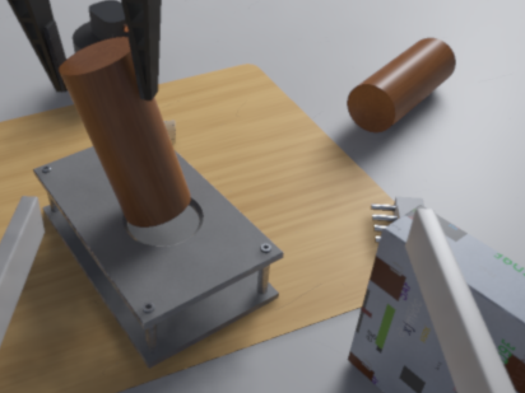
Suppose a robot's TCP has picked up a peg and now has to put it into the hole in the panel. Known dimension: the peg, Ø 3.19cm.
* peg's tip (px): [157, 205]
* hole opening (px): [163, 217]
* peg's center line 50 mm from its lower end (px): [119, 111]
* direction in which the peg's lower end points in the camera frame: [0.32, 0.79, 0.53]
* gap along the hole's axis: 0.5 cm
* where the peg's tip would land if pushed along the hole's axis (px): [158, 212]
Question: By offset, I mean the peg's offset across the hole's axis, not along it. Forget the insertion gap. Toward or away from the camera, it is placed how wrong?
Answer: Too far away from the camera
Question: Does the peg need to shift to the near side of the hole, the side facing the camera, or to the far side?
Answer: near
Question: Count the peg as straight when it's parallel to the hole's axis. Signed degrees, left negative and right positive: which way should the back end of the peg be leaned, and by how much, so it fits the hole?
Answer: +15°
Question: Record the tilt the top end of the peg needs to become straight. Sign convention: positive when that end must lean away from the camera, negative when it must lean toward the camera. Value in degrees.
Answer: -8°
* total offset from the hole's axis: 0.4 cm
